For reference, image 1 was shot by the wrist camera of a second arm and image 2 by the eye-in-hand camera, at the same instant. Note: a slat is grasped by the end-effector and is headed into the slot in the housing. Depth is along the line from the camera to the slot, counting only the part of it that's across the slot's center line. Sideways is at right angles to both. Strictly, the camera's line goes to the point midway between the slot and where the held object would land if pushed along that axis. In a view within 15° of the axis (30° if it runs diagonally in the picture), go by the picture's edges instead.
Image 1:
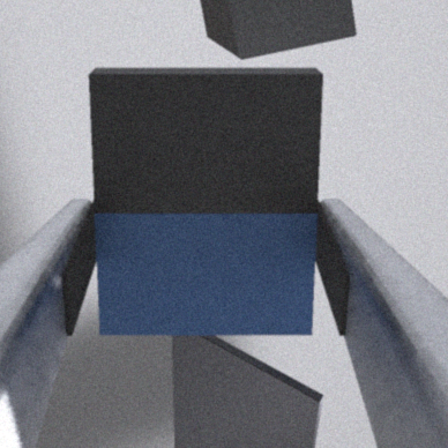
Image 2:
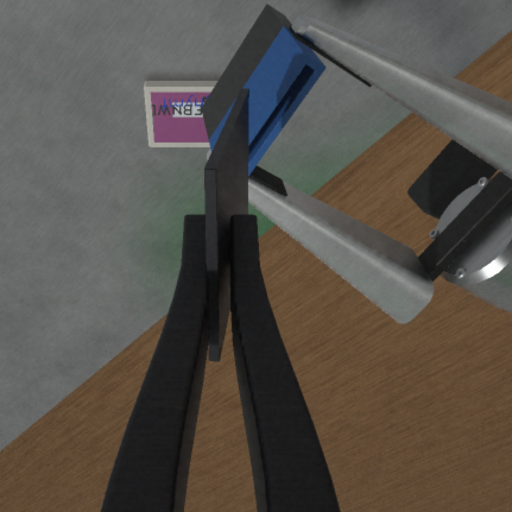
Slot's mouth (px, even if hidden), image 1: (205,324)
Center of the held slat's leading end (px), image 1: (243,354)
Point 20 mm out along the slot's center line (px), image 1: (205,390)
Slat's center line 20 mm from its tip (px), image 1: (240,399)
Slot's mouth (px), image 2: (269,126)
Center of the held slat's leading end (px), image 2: (244,158)
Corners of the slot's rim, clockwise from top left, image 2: (305,64), (315,70), (236,181), (228,176)
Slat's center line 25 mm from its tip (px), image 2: (237,183)
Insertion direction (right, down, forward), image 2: [-0.12, -0.57, 0.82]
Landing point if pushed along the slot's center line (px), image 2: (239,141)
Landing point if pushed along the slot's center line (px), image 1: (243,311)
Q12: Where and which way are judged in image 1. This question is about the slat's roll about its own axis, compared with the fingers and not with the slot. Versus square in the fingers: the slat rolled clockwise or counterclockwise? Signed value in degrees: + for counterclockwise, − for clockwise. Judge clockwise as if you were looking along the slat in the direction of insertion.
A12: 1
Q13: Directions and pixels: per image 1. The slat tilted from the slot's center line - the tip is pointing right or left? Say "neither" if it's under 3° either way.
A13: neither
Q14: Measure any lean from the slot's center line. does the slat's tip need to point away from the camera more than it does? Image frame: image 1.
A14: yes
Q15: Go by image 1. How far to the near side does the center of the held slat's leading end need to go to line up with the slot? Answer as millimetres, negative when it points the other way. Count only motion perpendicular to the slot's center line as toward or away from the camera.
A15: 7
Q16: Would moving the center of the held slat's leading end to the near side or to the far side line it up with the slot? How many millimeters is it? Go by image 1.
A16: 7 mm to the near side
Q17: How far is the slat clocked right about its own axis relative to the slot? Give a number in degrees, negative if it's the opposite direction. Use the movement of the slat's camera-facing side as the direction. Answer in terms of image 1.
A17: -33
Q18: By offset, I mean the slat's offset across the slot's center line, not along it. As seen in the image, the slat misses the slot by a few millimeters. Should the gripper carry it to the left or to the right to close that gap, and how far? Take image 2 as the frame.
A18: To the right, 12 mm
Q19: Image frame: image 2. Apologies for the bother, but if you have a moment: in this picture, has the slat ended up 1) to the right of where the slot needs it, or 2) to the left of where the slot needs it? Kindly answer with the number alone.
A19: 2
